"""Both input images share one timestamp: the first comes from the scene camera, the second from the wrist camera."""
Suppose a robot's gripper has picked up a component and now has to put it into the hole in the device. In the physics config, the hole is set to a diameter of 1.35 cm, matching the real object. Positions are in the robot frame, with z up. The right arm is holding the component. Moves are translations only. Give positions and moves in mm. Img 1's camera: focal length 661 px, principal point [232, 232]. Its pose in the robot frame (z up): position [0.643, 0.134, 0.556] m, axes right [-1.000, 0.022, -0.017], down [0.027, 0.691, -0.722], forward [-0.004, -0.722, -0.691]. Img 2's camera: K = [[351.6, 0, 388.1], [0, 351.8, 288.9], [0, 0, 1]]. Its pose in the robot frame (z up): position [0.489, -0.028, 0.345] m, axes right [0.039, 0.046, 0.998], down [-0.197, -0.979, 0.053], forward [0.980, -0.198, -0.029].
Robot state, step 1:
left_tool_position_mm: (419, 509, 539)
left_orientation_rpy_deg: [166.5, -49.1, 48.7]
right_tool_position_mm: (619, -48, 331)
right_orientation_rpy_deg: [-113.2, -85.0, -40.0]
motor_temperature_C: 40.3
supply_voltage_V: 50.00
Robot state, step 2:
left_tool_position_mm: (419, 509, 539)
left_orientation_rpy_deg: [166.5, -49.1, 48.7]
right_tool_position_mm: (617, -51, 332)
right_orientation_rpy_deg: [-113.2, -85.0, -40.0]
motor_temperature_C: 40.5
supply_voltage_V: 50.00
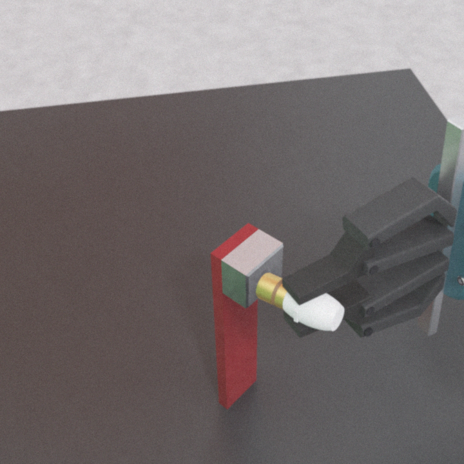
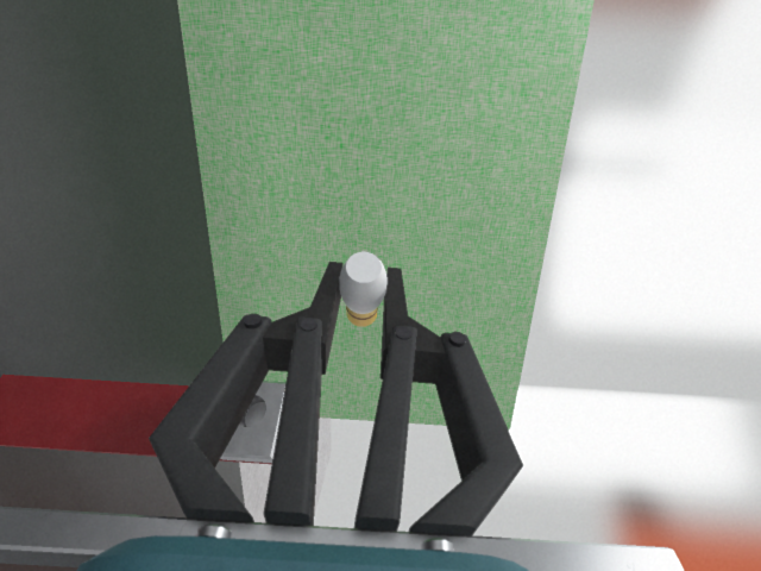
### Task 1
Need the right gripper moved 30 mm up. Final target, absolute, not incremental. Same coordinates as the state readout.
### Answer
(617, -51, 362)
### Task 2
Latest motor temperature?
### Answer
40.5 C
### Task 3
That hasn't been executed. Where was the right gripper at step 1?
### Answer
(619, -48, 331)
